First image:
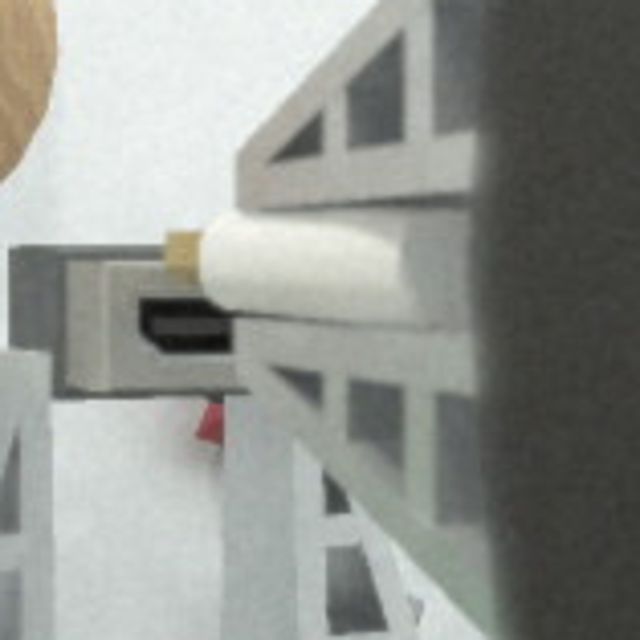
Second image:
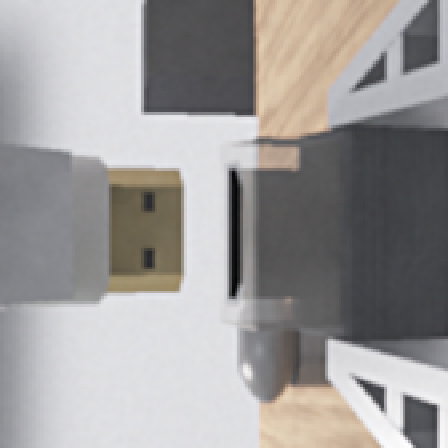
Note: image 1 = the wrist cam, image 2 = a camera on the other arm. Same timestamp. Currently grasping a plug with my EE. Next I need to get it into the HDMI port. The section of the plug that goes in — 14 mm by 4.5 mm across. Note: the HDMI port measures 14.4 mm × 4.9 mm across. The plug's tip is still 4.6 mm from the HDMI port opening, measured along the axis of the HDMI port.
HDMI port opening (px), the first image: (217, 325)
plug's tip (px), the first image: (244, 259)
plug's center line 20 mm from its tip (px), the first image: (362, 263)
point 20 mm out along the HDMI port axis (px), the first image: (327, 335)
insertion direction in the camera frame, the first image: [-0.38, 0.00, 0.93]
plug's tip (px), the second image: (180, 230)
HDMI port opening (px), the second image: (235, 233)
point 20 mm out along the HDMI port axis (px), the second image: (51, 233)
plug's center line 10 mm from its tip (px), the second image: (92, 230)
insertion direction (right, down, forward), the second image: [0.93, 0.00, 0.38]
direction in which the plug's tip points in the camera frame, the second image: [0.92, 0.00, 0.39]
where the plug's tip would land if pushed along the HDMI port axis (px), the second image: (218, 230)
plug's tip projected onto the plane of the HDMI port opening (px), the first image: (221, 259)
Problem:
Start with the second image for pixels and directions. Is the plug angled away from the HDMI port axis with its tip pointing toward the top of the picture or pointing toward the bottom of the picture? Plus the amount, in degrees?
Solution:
0°
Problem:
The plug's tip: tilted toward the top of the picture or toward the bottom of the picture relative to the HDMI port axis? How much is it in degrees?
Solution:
0°
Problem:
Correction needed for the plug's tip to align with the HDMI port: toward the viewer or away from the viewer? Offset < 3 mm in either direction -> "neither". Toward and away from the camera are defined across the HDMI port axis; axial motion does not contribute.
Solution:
toward
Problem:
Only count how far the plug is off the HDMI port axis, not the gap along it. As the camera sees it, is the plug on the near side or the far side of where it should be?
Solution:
the far side
